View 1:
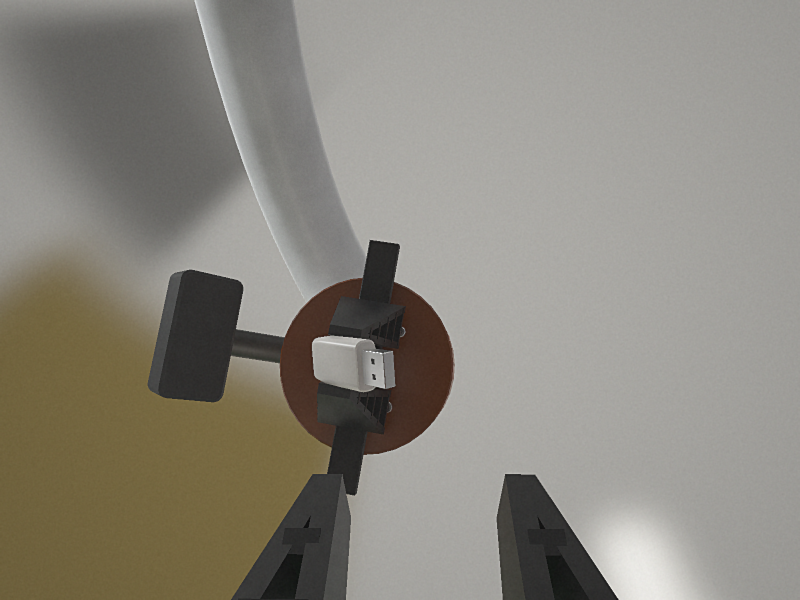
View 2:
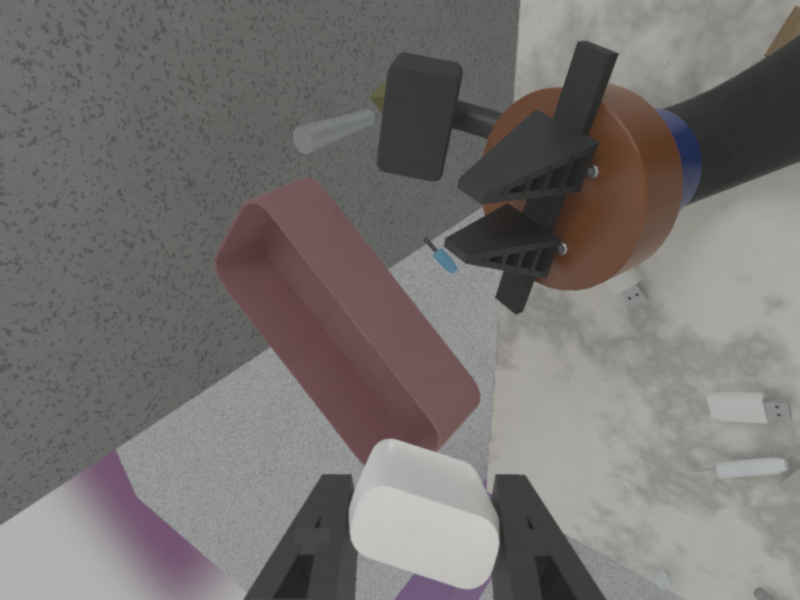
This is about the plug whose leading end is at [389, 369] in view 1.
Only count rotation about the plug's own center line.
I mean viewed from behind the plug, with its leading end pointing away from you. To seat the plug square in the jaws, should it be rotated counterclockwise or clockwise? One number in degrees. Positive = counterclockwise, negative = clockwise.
18
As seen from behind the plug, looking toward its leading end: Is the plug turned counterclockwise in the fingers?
No
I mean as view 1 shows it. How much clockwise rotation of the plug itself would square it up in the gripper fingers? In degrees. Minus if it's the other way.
18
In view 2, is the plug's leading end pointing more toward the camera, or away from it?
Away
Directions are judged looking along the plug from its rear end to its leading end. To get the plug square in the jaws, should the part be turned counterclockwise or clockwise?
Counterclockwise
